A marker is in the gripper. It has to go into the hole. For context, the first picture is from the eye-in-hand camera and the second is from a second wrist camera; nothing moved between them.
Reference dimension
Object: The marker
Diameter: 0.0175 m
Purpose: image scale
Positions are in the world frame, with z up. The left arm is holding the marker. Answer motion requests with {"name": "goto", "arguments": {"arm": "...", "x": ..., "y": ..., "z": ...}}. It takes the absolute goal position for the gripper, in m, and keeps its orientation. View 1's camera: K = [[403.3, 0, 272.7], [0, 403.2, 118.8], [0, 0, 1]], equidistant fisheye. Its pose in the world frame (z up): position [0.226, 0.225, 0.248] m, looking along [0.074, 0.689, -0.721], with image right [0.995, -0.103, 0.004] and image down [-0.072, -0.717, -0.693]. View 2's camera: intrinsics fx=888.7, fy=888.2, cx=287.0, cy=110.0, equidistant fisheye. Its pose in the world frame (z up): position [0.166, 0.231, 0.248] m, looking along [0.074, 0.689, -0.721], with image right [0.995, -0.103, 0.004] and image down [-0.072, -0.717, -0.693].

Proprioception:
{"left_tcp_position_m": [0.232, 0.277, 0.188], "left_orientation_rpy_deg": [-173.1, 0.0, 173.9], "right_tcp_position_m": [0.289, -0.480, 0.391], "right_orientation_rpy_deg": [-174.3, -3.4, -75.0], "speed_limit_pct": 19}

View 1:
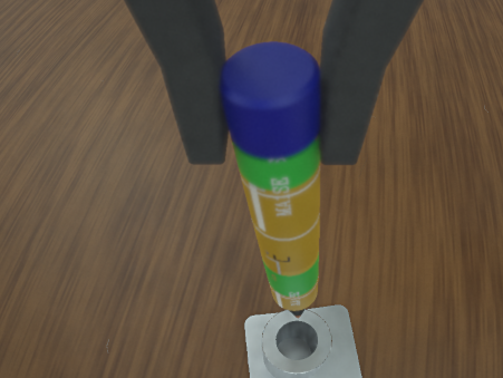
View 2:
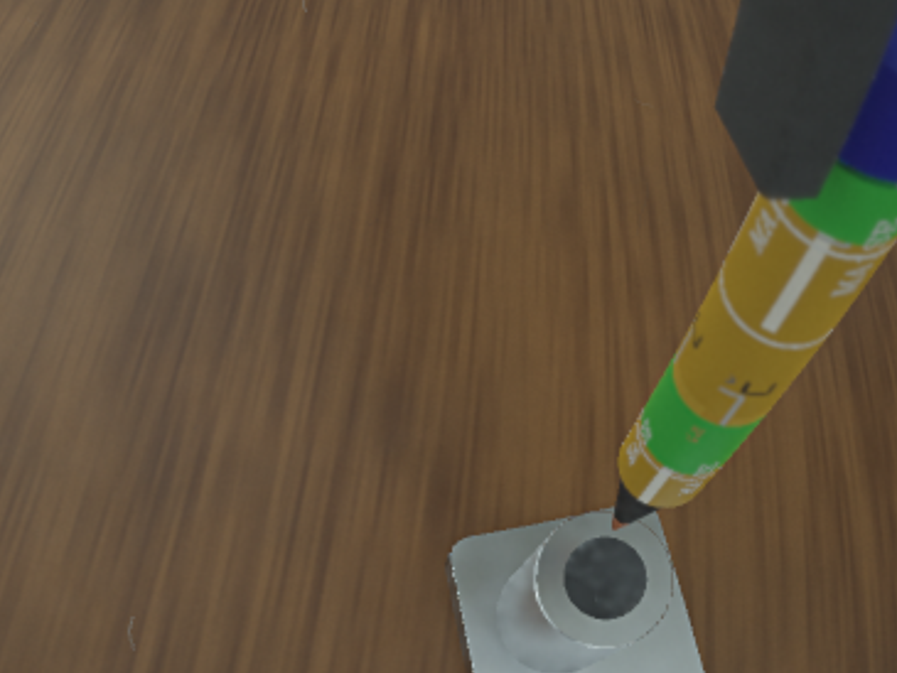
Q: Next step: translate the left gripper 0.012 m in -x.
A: {"name": "goto", "arguments": {"arm": "left", "x": 0.220, "y": 0.277, "z": 0.188}}
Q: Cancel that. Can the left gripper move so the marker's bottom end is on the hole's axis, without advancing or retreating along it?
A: {"name": "goto", "arguments": {"arm": "left", "x": 0.231, "y": 0.268, "z": 0.188}}
